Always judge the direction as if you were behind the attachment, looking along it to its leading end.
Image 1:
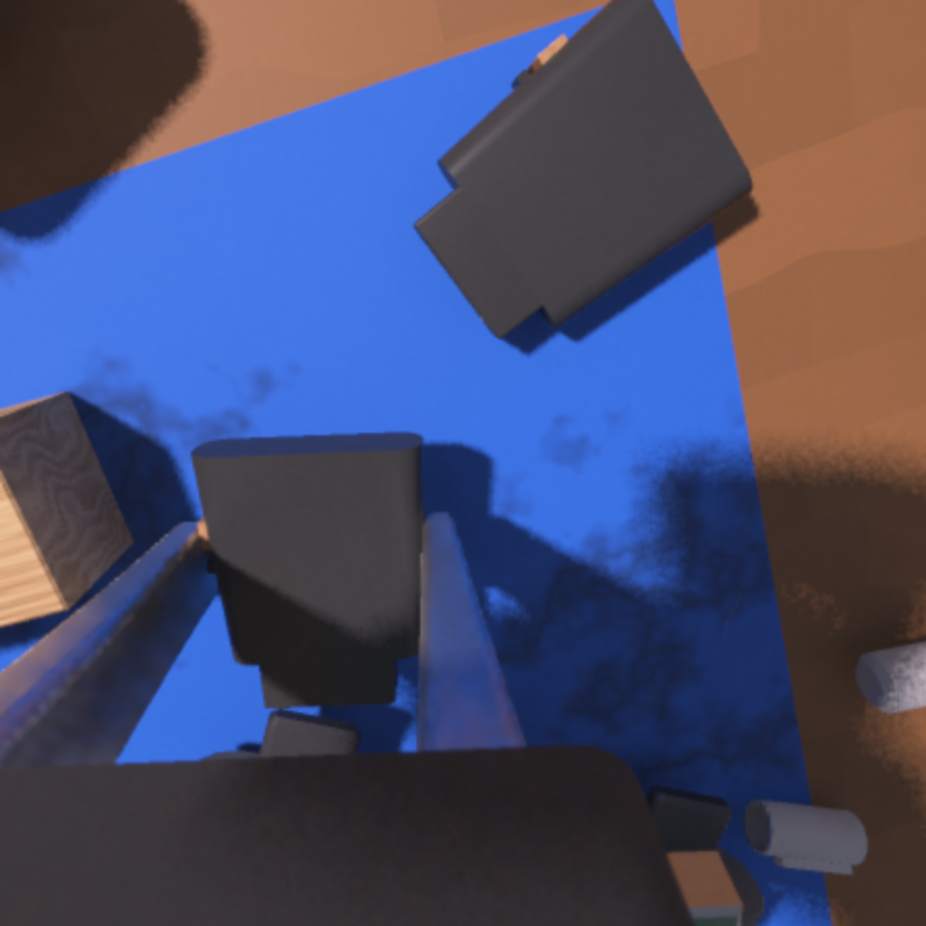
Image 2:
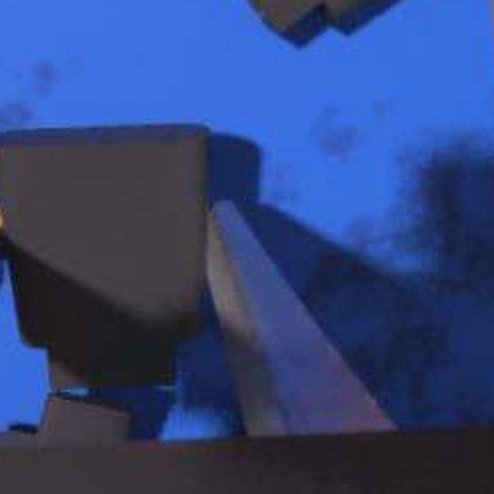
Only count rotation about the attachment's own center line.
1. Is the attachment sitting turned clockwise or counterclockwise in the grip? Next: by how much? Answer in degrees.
0 degrees
